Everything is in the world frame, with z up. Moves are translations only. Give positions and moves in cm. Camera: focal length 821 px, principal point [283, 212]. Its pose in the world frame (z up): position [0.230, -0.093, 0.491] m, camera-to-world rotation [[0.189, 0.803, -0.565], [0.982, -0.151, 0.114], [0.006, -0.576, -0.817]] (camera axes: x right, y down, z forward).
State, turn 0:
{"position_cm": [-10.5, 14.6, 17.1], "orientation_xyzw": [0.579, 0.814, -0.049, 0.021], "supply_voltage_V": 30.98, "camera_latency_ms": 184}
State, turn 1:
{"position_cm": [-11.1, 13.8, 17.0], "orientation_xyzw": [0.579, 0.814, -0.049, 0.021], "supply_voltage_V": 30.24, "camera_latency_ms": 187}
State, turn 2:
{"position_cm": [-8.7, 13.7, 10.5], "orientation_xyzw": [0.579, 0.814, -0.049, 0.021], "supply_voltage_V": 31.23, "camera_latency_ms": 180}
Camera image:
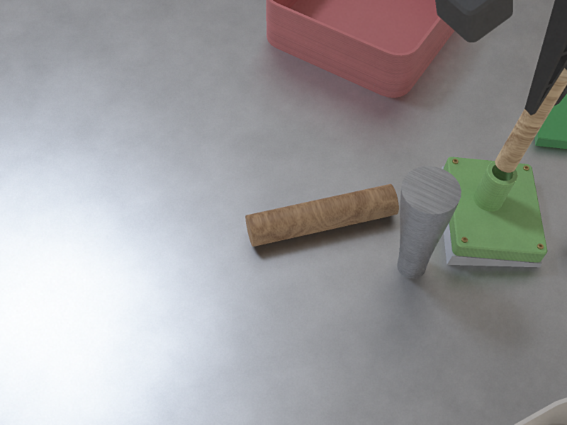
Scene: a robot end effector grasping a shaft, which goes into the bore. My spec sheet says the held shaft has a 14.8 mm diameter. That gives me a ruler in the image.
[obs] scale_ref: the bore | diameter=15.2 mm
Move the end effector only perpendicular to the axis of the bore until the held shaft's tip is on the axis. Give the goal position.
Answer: [-8.6, 13.7, 10.5]
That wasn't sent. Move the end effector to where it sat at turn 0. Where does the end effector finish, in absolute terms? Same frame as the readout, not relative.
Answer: [-10.5, 14.6, 17.1]
